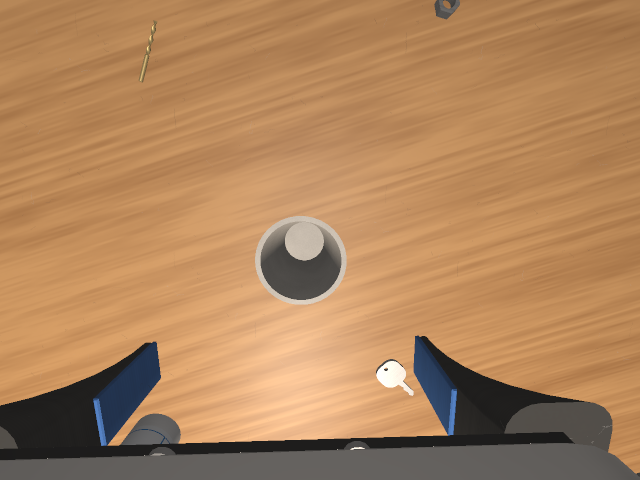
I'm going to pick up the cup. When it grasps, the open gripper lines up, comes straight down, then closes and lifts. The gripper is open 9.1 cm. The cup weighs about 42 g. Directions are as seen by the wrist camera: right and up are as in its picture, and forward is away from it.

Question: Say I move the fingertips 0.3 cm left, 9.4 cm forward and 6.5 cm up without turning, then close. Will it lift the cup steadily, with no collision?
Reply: No.

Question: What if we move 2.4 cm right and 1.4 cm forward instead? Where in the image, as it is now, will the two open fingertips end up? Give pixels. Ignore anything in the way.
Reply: [236, 345] and [460, 340]

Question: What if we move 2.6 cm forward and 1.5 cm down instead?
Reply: [191, 368] and [395, 363]
